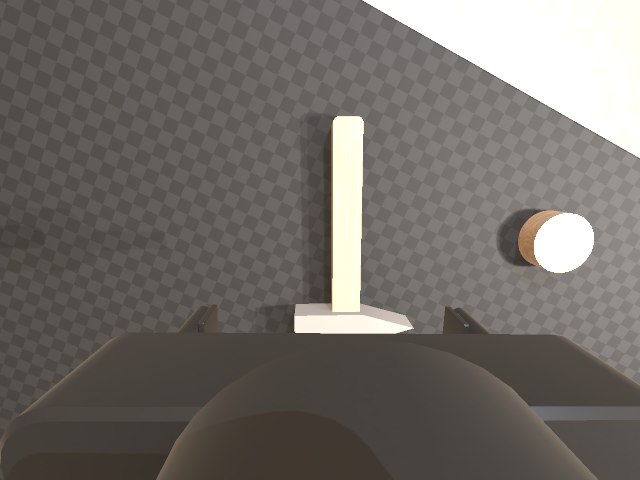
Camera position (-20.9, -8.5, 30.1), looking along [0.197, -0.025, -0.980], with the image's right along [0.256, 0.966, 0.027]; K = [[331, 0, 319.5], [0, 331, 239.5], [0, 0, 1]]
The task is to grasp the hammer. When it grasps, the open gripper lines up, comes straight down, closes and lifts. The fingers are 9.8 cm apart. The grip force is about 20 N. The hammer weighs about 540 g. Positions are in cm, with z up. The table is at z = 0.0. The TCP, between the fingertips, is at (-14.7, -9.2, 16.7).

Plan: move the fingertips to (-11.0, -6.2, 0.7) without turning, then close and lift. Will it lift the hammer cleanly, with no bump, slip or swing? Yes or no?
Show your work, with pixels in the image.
Open fingertips: (309, 271) and (414, 272)
Their height above the table: 0.7 cm
Way in: clear.
The fingers overlap it by 1.4 cm from their tips.
Width at the pads: 2.7 cm
Once gripped, the pads press on it about 10° from head-on.
Weight: about 540 g
Center of mass: (341, 313), 3.8 cm horizontally from the middle of where it's gripped
That's more twist than the pads can resist.
Answer: No

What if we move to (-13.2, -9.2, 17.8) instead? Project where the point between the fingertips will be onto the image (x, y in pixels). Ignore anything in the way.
(342, 363)

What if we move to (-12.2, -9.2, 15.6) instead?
(343, 355)
